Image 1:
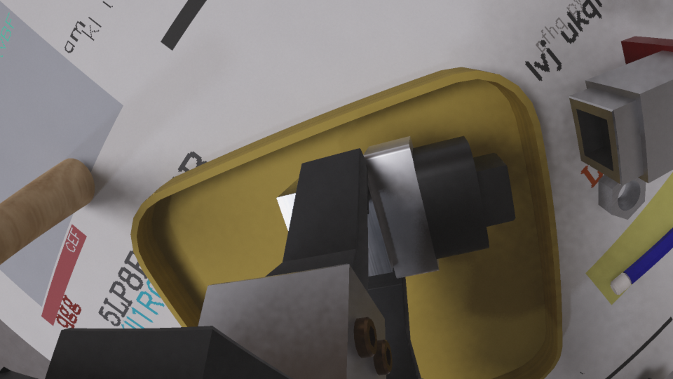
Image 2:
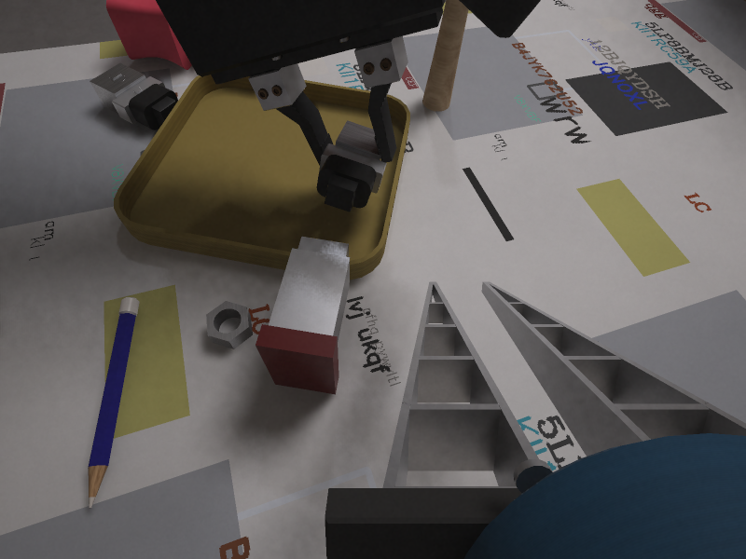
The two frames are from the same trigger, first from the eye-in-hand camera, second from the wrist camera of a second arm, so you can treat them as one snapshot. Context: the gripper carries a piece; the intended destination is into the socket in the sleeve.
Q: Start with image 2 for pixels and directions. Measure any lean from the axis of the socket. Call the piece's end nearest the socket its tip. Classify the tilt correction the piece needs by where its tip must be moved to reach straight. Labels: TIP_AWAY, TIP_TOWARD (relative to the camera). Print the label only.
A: TIP_AWAY

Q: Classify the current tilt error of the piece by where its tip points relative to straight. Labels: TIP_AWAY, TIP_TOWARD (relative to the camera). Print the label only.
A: TIP_TOWARD

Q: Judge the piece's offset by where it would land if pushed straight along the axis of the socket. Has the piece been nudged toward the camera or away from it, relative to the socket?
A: Toward it

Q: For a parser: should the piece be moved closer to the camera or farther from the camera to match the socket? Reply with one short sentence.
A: It should be moved farther from the camera.

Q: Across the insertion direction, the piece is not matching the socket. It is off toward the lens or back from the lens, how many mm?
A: Toward the lens, 3.5 mm.

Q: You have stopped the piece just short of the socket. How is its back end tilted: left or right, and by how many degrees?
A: Right, 7°

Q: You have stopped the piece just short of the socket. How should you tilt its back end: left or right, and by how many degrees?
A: Left, 7°
